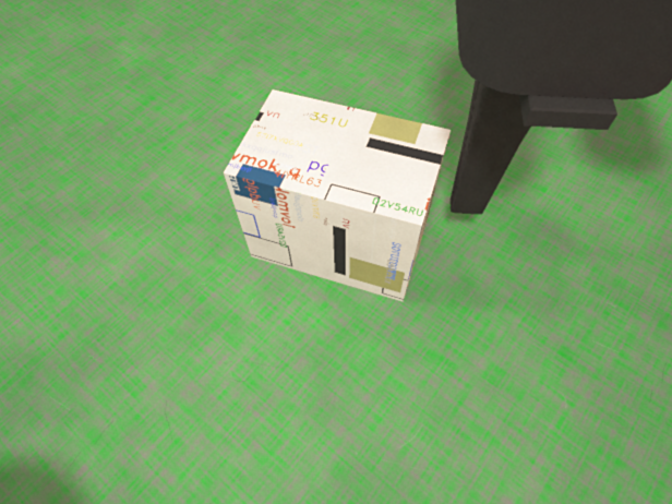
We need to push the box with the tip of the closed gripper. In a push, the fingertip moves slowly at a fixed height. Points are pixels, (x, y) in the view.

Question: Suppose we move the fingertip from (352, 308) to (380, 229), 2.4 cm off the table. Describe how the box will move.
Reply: It slides, and turns counterclockwise by about 25° (seen from above).
